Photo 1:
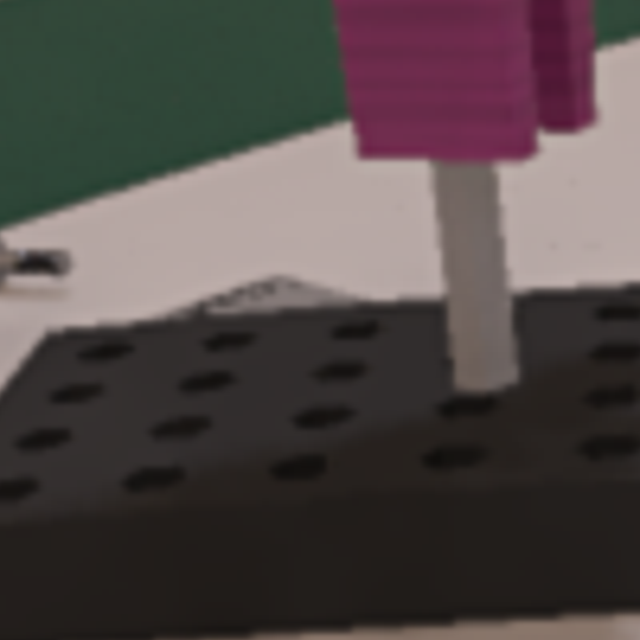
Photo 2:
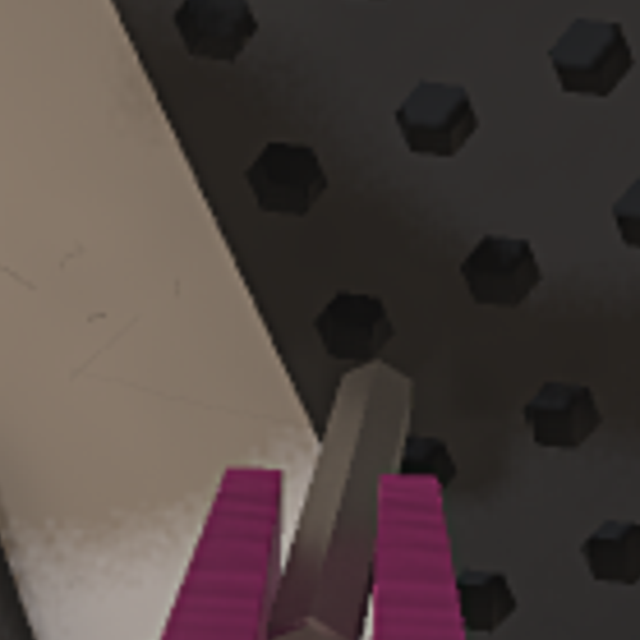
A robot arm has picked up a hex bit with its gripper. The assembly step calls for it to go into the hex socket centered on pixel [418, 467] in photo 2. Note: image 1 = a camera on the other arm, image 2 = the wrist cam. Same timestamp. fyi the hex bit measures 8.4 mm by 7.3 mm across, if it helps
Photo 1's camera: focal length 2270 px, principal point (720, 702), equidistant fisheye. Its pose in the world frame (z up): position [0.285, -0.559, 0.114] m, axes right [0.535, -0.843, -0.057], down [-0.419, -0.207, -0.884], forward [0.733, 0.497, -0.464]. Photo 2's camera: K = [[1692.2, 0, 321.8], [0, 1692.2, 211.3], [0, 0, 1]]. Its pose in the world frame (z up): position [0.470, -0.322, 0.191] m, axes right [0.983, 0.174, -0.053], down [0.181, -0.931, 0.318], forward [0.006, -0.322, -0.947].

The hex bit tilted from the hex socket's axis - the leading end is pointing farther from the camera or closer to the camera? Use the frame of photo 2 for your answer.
Closer

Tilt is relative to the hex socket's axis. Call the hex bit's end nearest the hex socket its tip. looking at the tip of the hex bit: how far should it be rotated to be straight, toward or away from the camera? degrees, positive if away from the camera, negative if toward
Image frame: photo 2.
+3°

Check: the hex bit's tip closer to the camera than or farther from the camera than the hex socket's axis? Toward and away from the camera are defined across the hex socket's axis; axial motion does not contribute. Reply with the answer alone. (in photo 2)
Closer

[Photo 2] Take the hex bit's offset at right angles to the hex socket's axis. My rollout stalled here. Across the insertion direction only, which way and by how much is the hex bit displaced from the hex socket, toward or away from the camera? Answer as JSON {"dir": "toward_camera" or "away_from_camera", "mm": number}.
{"dir": "toward_camera", "mm": 13.2}

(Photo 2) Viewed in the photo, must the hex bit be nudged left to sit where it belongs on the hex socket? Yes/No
No

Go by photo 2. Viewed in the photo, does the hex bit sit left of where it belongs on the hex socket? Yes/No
Yes

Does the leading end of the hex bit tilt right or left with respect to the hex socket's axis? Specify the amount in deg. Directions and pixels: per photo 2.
Right, 6°

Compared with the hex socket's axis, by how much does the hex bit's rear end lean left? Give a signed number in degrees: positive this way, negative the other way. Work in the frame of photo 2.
6
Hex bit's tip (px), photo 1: (487, 380)
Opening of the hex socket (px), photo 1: (611, 446)
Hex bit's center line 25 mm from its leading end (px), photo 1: (465, 182)
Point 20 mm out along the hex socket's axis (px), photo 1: (598, 285)
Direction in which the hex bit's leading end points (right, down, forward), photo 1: [0.05, 0.83, 0.56]
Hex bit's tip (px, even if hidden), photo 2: (377, 393)
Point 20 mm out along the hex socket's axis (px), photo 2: (418, 557)
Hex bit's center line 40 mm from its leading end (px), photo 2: (321, 608)
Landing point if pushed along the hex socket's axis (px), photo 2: (379, 359)
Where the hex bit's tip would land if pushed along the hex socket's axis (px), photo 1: (494, 450)

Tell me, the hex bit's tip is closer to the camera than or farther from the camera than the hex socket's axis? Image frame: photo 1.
Farther
